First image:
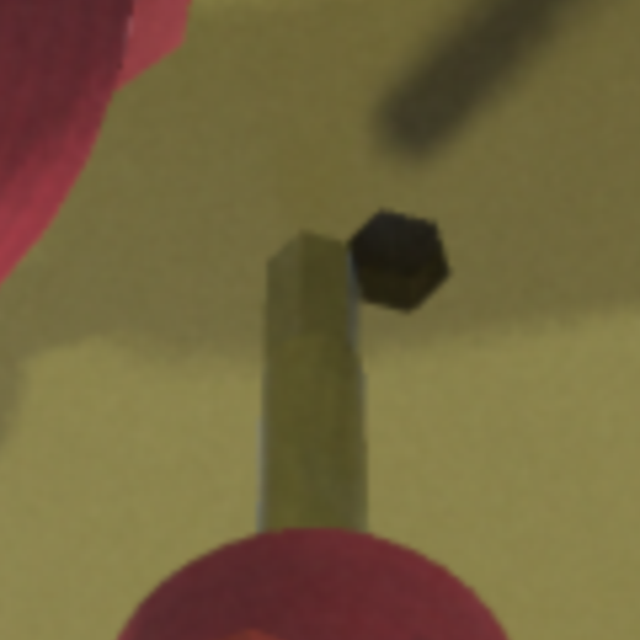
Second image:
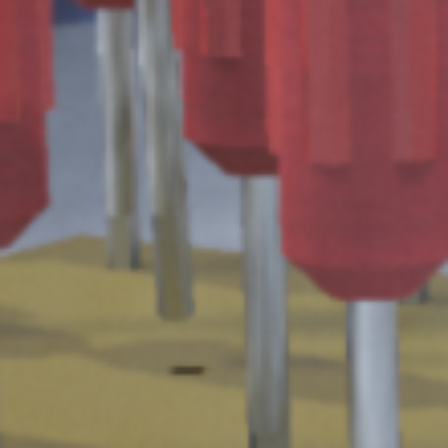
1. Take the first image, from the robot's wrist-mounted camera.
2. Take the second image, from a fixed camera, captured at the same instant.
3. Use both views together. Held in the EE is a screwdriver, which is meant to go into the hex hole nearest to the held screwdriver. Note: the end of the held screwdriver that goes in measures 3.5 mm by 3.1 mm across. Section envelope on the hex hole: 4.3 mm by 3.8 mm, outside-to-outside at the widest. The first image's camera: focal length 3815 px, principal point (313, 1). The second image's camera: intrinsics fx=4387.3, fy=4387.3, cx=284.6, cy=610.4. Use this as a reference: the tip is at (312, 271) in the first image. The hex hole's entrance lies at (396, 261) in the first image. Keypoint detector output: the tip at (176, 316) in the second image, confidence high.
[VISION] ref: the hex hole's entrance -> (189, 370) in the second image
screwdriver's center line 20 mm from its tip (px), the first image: (312, 508)
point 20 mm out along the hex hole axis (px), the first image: (398, 456)
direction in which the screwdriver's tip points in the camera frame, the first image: [0.00, -0.31, 0.95]
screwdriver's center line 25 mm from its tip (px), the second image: (157, 48)
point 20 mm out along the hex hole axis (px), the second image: (181, 154)
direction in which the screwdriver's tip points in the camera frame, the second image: [0.06, 0.95, 0.31]
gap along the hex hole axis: 4.4 mm
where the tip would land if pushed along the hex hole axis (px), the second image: (178, 363)
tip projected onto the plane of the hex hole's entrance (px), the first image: (315, 233)
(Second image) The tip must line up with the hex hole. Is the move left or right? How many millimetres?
right, 1.0 mm
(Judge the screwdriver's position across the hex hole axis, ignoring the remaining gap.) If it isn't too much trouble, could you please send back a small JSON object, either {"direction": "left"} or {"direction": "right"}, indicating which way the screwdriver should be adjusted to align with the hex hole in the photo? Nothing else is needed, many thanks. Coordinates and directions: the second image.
{"direction": "right"}
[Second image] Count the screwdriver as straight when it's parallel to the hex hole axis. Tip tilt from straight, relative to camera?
3° away from the camera.
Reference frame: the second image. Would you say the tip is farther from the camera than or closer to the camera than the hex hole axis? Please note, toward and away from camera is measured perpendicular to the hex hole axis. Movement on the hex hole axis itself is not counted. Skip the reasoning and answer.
farther
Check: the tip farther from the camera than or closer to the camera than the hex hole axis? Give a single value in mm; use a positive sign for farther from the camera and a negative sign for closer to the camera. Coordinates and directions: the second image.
3.1
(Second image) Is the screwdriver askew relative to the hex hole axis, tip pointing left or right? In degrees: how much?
right, 2 deg
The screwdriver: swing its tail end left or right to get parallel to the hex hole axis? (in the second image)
right
